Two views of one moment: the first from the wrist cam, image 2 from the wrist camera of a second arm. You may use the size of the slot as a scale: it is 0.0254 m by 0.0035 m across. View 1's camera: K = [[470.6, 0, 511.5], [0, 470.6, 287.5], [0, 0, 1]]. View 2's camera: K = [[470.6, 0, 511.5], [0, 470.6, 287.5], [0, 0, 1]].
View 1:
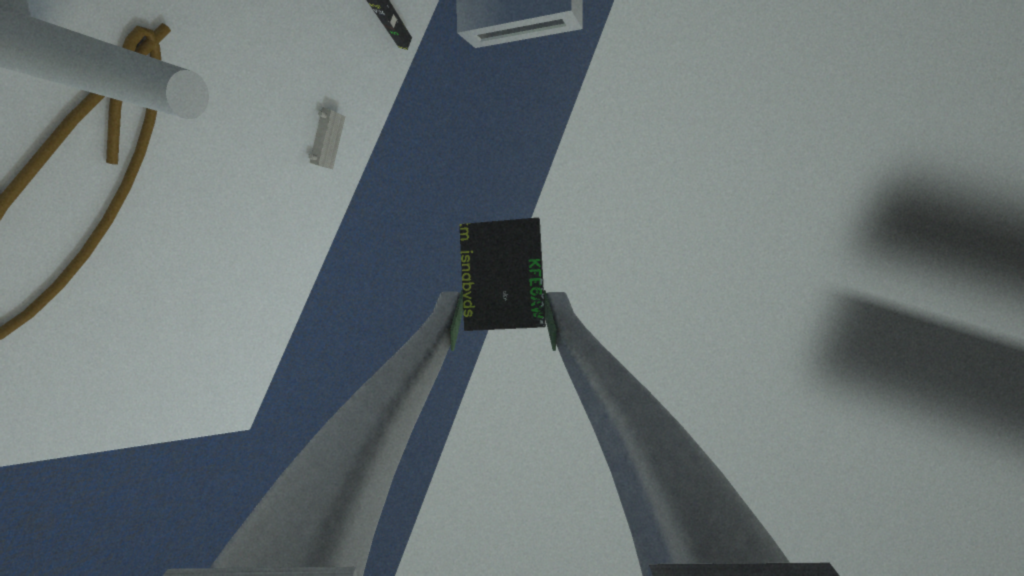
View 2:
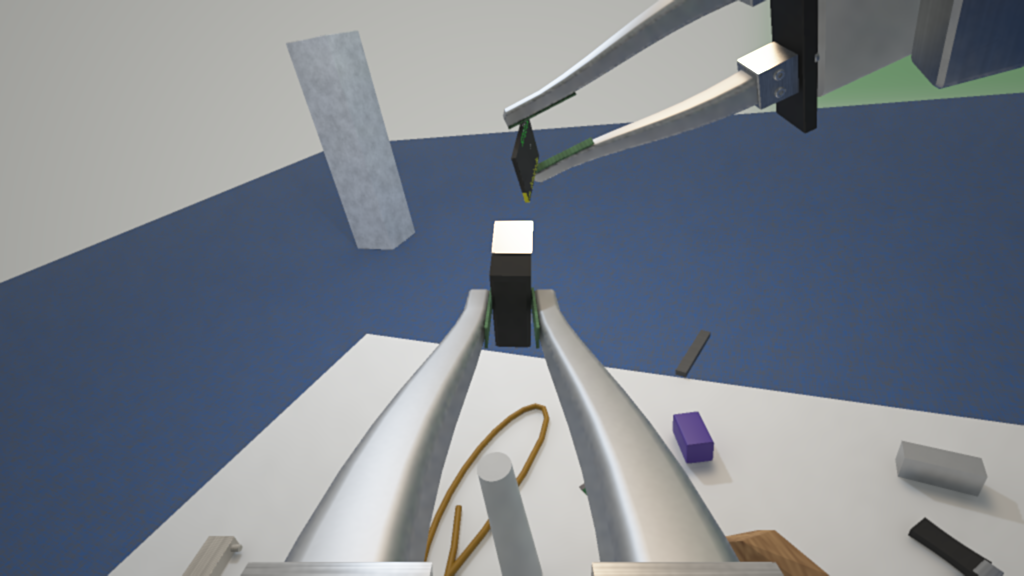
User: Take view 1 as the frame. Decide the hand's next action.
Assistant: Swing the held SD card's rear end 3° left and 9° away from the camera, pivoting on its leading end. Roll it 13° counterclockwise, as seen from its rear end. Shift the held SD card 6 mm right and 2 mm toward the camera. Then guide it straight in.
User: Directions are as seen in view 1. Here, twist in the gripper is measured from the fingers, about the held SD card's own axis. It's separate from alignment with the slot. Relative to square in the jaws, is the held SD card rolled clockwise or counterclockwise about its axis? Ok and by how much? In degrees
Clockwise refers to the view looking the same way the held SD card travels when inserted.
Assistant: 11° counterclockwise
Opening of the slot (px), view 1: (519, 30)
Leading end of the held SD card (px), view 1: (499, 221)
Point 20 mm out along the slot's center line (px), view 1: (519, 104)
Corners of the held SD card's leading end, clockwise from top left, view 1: (459, 223), (539, 217), (539, 218), (461, 225)
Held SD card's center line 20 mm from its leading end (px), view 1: (502, 288)
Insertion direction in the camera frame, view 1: [0.00, -1.00, -0.10]
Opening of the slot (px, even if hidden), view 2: (514, 260)
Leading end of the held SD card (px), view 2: (520, 181)
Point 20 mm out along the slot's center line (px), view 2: (517, 221)
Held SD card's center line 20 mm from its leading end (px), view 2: (527, 151)
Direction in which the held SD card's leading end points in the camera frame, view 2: [-0.16, 0.80, -0.58]
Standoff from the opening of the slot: 53 mm
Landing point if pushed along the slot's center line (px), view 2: (515, 273)
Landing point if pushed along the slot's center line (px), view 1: (498, 34)
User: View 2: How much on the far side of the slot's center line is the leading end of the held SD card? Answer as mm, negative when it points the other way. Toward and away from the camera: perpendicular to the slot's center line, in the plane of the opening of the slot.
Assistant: 6
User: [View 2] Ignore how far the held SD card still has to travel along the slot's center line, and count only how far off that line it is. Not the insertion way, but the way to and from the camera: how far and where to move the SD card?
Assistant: 6 mm closer to the camera
